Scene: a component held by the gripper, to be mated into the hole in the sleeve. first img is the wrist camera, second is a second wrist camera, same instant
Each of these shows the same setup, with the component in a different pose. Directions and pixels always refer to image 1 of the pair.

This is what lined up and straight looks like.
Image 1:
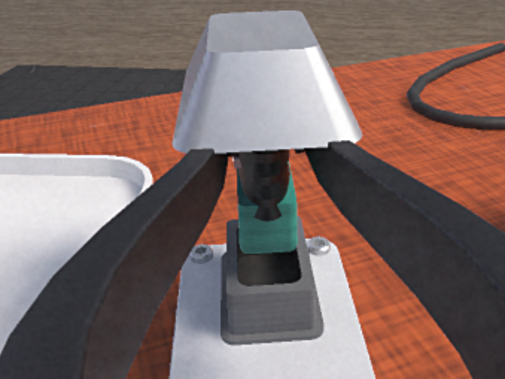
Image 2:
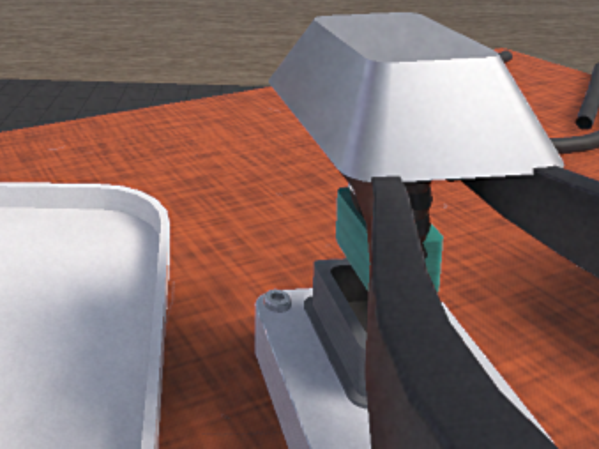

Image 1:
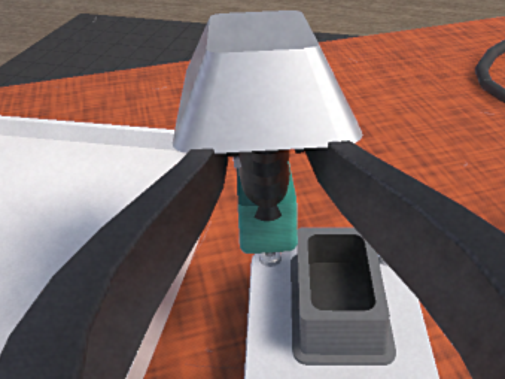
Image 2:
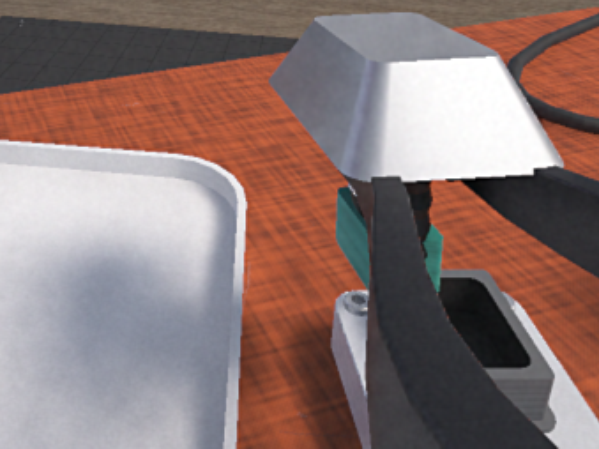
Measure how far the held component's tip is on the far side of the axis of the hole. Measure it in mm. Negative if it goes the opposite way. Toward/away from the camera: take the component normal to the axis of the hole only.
3
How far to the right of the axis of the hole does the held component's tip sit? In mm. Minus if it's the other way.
-19
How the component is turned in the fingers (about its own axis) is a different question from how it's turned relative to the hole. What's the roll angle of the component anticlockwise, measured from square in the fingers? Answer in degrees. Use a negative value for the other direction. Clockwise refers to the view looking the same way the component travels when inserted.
0
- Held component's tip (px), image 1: [266, 225]
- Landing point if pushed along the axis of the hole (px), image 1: [267, 260]

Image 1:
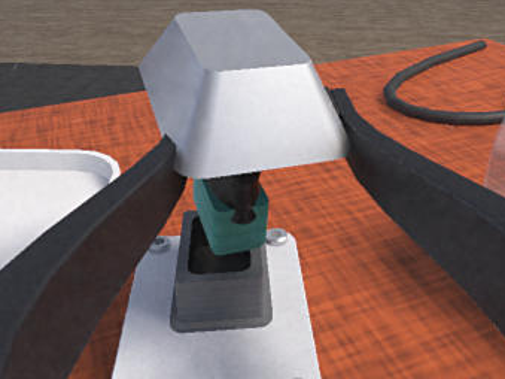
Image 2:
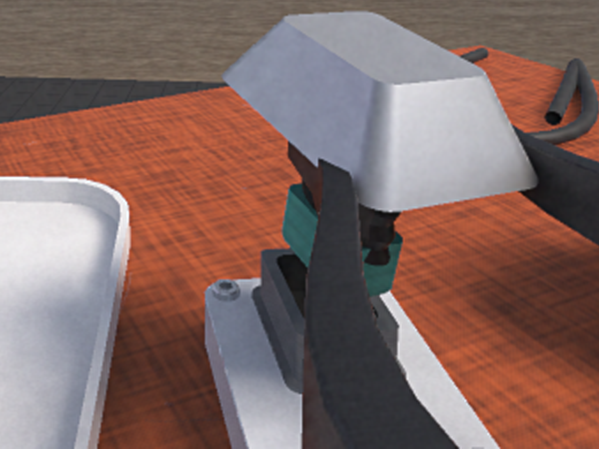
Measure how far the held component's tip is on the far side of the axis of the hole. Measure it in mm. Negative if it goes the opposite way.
1
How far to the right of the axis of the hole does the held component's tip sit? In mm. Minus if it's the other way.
2
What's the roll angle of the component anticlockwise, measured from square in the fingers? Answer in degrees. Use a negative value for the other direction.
15
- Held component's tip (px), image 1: [227, 221]
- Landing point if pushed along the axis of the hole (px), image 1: [228, 238]
